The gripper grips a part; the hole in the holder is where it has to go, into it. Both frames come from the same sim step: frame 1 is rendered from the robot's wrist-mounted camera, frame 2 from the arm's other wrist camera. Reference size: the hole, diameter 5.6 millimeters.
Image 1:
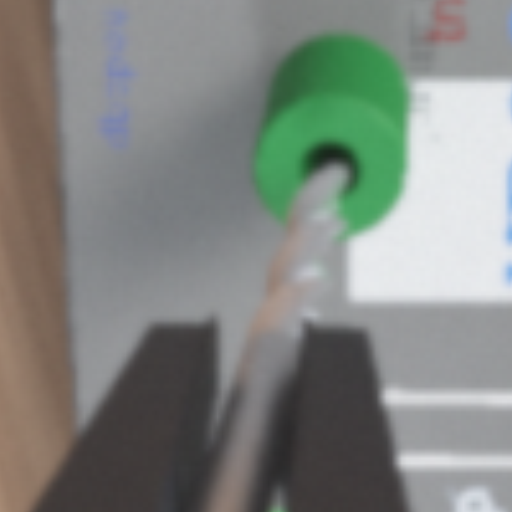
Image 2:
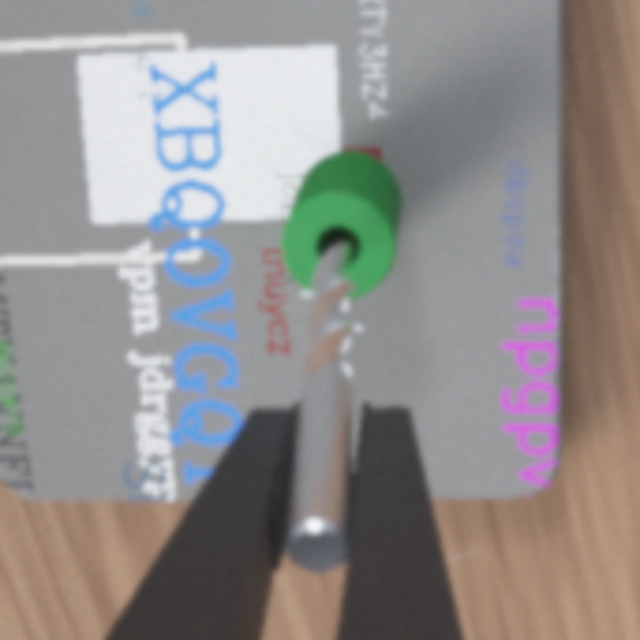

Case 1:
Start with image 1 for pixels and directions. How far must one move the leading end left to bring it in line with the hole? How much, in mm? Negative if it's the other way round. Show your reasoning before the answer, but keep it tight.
Leading end at [327, 188], hole at [330, 170]
Gap along the axis ≈ 4.5 mm
Pushed straight in, it lands at [329, 170]
Its miss has a component of 0.5 px left
Scale that way ≈ 11.2 px/mm
Offset = 0.5 / 11.2 = 0.0 mm
Answer: 0.0
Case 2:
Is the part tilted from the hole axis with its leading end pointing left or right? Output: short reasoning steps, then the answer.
Leading end at [327, 188]
50 mm back along its center line: [251, 444]
If it were straight, that would be at [291, 462]
The difference has a component of 41.6 px left
At about 15.29 px/mm, that's 41.6 / 15.29 = 2.7 mm
Its rear end leans asin(2.7 / 50) = 3° that way, so its leading end points right
Answer: Right
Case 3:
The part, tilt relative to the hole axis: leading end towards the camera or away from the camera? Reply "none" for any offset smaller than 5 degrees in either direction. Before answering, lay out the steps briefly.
If it were straight, the part would be seen about 21° from end-on
It's seen about 20° from end-on
Its rear end leans 21 - 20 = 1° towards the camera, so its leading end points away from the camera
Answer: none
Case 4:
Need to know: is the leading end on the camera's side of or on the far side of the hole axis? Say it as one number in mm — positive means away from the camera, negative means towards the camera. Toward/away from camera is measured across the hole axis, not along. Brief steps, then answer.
Image 1: leading end at [327, 188], hole at [330, 170]
Image 2: leading end at [335, 259], hole at [338, 247]
Let g be the gap along the axis, d the offset away from image 1's camera, and s the offset to the right in image 1
s ≈ 0.0 mm
In image 1 it looks 1.6 mm out along the axis: 0.35 g + 0.94 d = 1.6
In image 2 it looks 1.5 mm out along the axis: 0.33 g - 0.94 d + 0.13 s = 1.5
Solving: g = 4.6 mm, d = 0.0 mm
Answer: 0.0
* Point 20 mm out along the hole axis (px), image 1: [318, 257]
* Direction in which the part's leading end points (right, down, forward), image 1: [0.04, -0.34, 0.94]
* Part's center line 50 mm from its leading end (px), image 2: [323, 456]
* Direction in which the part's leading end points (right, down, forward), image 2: [-0.06, -0.39, 0.92]
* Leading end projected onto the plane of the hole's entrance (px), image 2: [338, 247]
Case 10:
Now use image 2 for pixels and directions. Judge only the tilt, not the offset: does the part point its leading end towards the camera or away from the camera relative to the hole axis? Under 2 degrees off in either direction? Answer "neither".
neither
